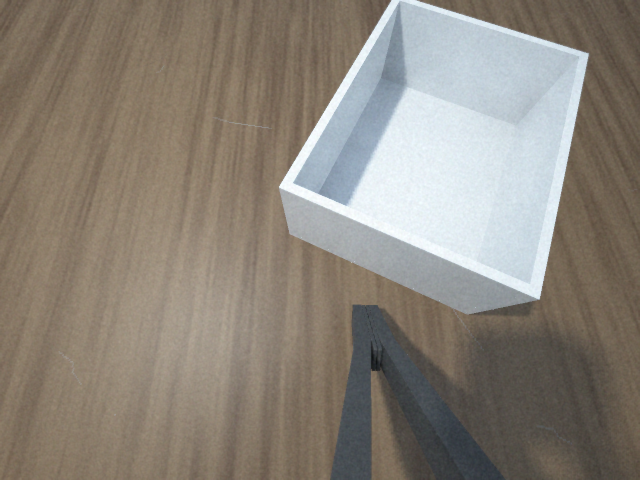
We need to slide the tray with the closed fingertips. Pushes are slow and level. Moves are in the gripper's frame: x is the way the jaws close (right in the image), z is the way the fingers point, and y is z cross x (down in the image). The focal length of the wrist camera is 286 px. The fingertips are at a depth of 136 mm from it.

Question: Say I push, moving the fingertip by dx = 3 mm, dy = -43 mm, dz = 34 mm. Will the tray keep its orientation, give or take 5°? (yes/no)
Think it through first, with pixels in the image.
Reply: The push goes from (364, 314) to (364, 210).
In the image, it goes mostly up.
The center of mass is at (425, 157). Projected to the push's height, it's at (419, 167).
The push's line passes left of the center of mass.
Pushing up, left of the center of mass, turns it clockwise.
Answer: no
